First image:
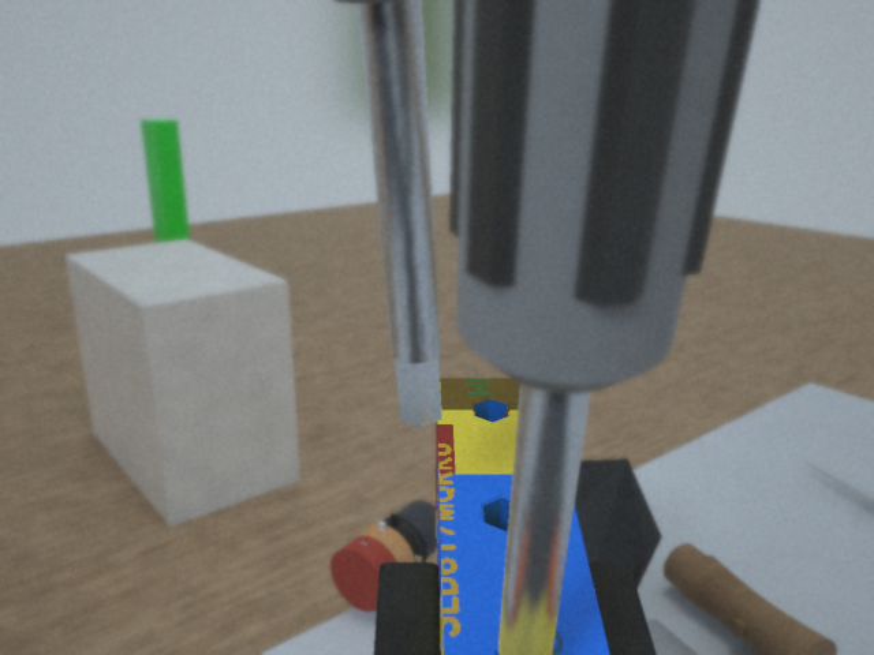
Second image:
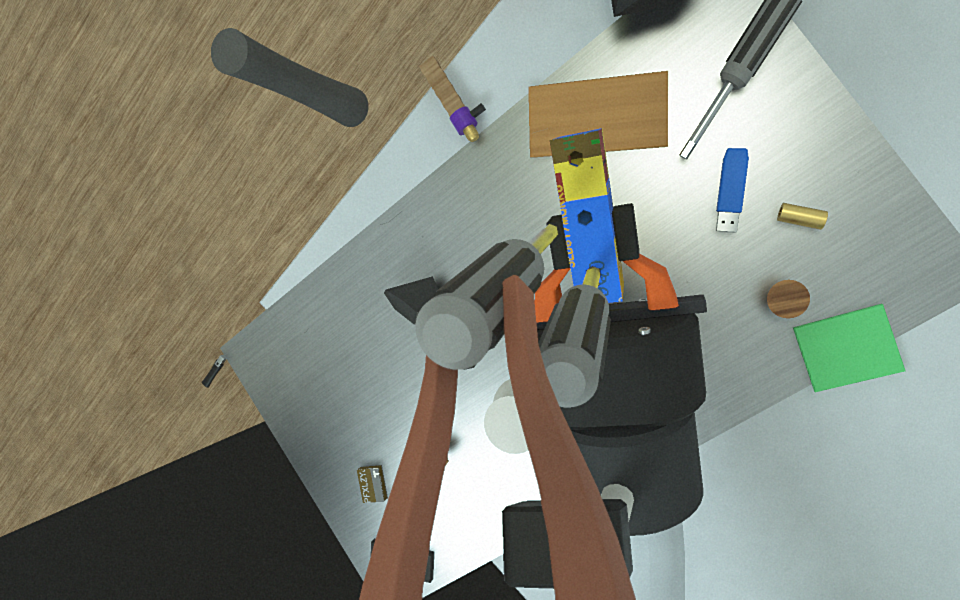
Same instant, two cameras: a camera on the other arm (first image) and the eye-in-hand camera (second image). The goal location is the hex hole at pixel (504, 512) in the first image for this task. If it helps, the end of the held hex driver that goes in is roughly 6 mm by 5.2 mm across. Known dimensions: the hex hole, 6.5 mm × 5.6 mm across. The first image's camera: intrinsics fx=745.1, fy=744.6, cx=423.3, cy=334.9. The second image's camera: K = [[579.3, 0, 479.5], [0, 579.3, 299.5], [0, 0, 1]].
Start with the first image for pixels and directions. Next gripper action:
Swing the held hex driver's back end 3.4° right, pivoting on its leading end. Move the held hex driver 11.5 mm right and 1.2 mm farther from the camera. Then push it straight in.

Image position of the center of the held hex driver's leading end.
(421, 415)

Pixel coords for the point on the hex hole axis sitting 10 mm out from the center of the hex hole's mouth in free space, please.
(508, 458)

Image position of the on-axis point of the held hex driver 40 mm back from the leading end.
(396, 97)

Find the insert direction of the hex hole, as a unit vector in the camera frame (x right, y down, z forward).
[0.00, 0.85, 0.53]

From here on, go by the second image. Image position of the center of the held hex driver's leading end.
(550, 231)

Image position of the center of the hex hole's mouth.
(584, 217)

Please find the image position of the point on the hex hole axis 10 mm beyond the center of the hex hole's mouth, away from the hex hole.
(582, 222)

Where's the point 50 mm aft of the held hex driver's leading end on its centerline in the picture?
(518, 264)

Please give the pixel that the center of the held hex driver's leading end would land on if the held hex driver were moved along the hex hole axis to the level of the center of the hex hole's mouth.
(556, 223)

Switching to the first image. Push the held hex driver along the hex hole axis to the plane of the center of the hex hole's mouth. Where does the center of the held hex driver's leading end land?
(421, 513)

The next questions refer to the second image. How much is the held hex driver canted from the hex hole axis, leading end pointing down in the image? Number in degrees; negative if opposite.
-0.7

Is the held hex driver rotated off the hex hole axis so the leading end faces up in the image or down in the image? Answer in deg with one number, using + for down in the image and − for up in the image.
-0.7

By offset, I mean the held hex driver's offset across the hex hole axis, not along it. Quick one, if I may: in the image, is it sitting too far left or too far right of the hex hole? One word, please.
left

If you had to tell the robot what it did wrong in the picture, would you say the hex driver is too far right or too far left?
I'd say it's too far left.
